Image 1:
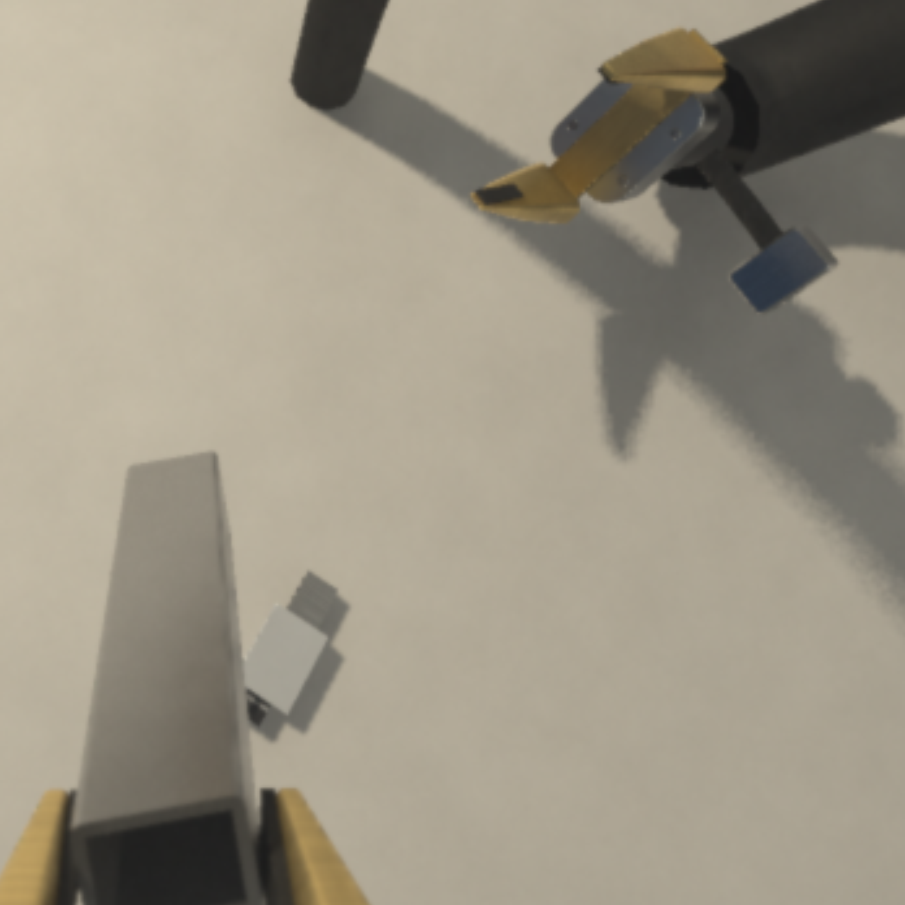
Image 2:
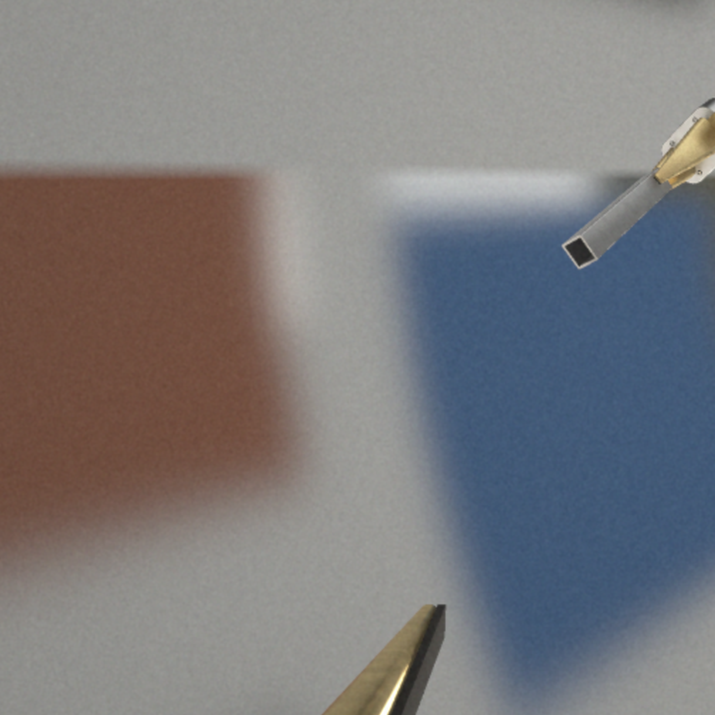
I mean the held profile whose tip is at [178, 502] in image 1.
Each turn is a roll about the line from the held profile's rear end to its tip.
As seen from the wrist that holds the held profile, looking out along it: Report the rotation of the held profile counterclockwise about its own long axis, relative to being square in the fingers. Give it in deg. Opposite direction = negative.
11.8

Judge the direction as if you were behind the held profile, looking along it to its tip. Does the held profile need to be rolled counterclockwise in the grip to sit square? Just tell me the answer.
no
